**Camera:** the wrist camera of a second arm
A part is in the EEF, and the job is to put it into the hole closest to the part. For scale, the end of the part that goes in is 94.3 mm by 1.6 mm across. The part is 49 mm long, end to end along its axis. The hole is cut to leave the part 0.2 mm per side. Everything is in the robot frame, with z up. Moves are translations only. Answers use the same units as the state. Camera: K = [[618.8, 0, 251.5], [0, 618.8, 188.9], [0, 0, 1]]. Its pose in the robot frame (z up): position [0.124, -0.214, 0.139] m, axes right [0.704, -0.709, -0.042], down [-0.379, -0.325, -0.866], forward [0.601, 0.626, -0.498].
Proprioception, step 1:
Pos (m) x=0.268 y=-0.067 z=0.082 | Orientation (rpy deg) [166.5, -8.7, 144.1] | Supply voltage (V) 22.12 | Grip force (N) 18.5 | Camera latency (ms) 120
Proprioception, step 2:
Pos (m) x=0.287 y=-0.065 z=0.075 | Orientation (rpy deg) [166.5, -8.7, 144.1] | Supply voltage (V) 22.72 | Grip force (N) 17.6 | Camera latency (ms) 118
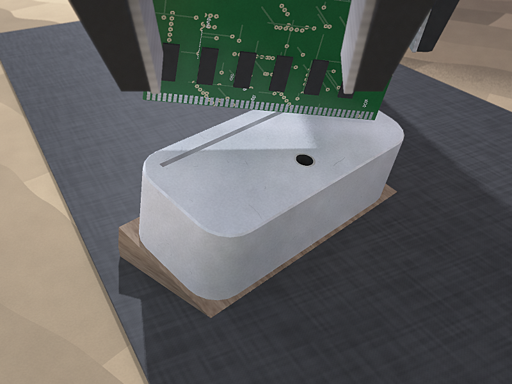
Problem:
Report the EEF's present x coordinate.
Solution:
0.287
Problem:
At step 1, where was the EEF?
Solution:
x=0.268 y=-0.067 z=0.082
